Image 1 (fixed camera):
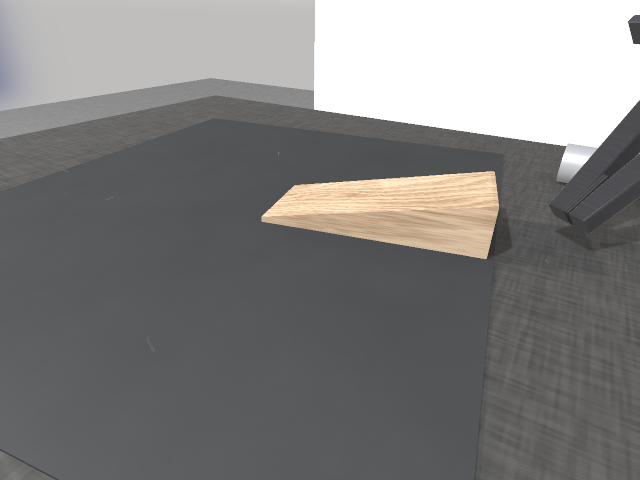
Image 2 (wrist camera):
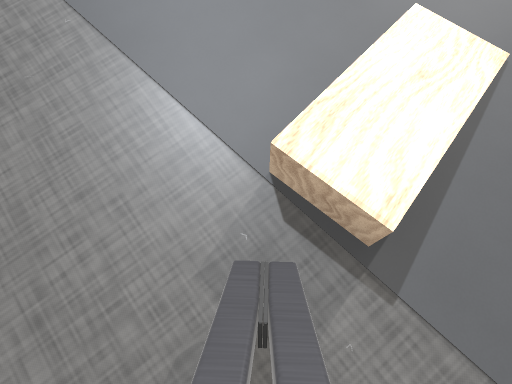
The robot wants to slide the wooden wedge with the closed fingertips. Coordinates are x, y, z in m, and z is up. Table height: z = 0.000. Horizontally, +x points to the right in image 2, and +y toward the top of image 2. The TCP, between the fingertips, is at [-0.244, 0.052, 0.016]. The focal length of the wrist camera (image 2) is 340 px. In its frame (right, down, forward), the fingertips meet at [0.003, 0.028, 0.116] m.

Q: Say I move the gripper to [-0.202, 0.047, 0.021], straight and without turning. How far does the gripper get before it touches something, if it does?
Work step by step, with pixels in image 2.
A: Path of the gripper's tip: [264, 273] to [396, 289]
Height above the table: 0.016 m to 0.021 m
Nothing is in the way.
Answer: All the way

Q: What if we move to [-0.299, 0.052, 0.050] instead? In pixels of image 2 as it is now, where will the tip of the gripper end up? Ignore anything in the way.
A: [46, 260]
